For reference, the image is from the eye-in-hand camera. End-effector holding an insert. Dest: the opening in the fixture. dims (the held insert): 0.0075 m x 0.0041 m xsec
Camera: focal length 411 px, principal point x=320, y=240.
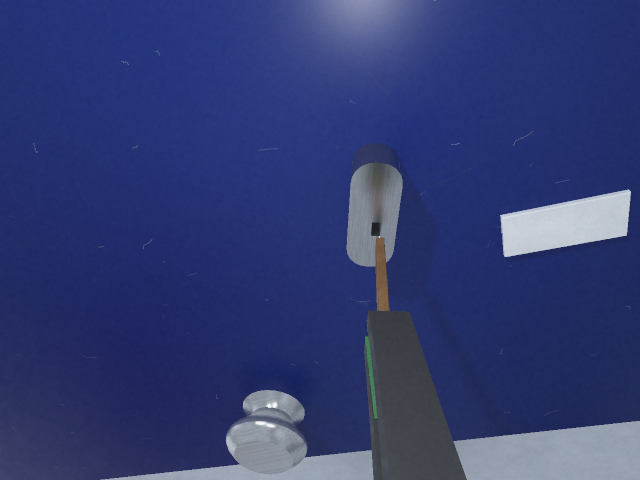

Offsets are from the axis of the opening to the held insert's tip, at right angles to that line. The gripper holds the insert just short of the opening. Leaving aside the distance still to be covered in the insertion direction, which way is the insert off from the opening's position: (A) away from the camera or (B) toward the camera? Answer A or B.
A
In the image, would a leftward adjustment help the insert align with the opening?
Yes
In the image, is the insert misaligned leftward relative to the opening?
No
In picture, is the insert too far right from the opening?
Yes
